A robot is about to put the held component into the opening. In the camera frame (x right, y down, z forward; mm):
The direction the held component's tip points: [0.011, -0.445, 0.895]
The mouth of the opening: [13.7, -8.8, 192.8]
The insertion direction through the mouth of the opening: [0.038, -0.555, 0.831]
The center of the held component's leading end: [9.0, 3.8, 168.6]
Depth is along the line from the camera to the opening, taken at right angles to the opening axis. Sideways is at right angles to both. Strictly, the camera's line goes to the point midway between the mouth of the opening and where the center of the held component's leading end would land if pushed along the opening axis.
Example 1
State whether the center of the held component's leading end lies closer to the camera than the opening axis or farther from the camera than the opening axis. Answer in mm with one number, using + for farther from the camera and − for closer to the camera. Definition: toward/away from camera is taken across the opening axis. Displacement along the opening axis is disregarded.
-3.1
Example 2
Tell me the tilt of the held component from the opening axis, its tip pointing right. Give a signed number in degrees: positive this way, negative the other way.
-2
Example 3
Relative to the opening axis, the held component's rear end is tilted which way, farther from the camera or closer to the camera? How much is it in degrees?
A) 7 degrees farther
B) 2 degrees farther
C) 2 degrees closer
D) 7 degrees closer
D
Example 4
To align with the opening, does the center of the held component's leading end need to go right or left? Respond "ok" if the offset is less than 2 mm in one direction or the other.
Right
